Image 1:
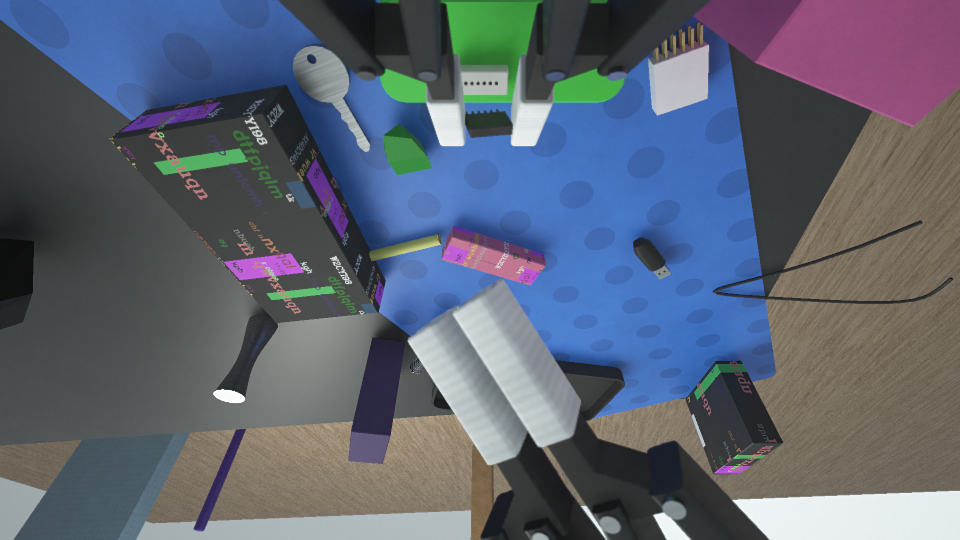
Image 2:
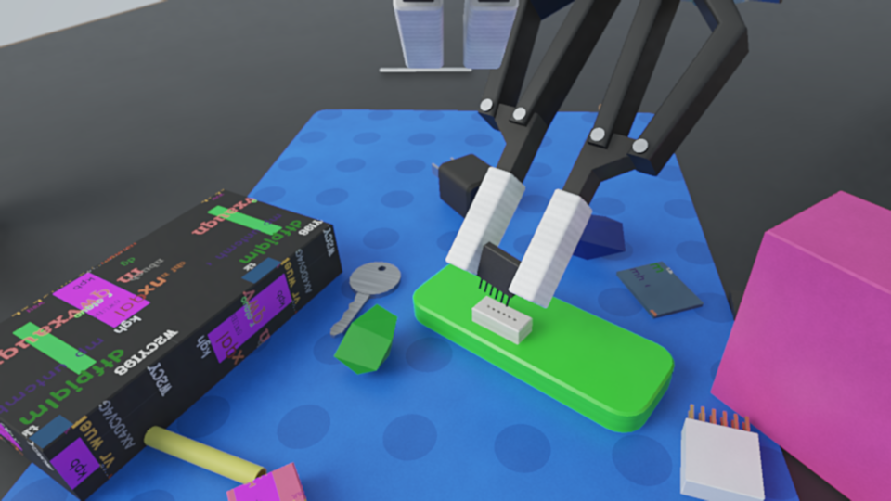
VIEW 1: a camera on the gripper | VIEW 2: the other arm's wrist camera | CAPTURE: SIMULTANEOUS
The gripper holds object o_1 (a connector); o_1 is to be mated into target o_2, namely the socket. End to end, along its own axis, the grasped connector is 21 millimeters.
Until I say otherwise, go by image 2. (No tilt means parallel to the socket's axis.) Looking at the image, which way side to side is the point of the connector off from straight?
Left

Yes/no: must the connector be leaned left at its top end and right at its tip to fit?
yes

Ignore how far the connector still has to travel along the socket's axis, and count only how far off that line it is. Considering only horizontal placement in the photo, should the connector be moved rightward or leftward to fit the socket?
It should be moved rightward.

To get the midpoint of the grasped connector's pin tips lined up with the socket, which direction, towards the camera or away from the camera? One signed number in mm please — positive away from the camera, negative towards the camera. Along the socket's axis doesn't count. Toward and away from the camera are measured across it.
+5.1
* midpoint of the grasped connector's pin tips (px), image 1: x=481, y=111
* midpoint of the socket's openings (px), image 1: x=481, y=83
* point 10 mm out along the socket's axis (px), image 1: x=481, y=93
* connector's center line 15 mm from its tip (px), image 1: x=488, y=125
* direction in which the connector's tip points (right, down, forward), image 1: [-0.18, -0.65, 0.73]
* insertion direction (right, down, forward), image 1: [0.00, -0.72, 0.69]
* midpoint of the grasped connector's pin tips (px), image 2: x=492, y=296
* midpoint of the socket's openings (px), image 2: x=501, y=312
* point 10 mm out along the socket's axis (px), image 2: x=502, y=293
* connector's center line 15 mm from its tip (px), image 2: x=501, y=267
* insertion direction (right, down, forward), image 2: [0.05, 0.80, 0.60]
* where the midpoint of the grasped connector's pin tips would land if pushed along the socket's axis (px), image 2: x=493, y=321
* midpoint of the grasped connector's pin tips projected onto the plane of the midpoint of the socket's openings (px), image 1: x=481, y=98

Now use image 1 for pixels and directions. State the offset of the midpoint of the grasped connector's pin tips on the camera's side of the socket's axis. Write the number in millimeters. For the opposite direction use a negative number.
-6.2
